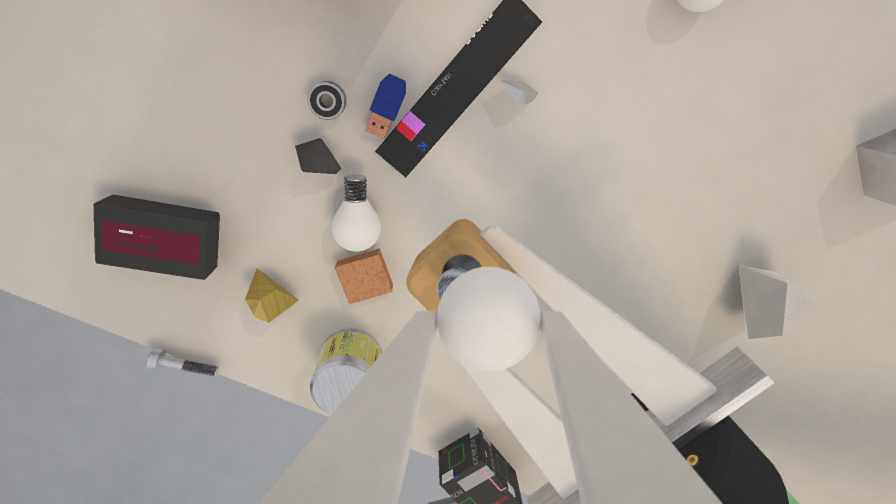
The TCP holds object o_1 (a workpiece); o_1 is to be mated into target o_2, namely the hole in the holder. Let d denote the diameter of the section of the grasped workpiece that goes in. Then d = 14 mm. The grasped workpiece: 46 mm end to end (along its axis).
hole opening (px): (462, 274)
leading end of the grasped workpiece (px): (454, 286)
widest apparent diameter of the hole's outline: 41 px
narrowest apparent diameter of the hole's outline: 39 px
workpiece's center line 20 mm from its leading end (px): (474, 305)
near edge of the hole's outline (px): (466, 254)
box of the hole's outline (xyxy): [442, 254, 483, 293]
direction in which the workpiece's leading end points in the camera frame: [-0.31, -0.22, 0.92]
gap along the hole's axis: 8.0 mm
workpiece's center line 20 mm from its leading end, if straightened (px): (450, 308)
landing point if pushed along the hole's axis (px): (456, 279)

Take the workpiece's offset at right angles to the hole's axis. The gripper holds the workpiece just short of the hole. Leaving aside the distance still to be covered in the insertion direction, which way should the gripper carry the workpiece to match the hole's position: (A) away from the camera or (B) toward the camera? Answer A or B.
B

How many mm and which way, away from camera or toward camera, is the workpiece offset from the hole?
2.2 mm away from the camera.

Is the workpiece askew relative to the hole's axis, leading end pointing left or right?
left

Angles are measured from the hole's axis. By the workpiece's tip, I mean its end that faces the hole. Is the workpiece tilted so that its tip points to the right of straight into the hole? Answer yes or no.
no

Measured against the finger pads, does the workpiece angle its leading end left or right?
left

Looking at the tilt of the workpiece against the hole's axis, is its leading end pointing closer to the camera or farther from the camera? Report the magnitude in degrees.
5° farther
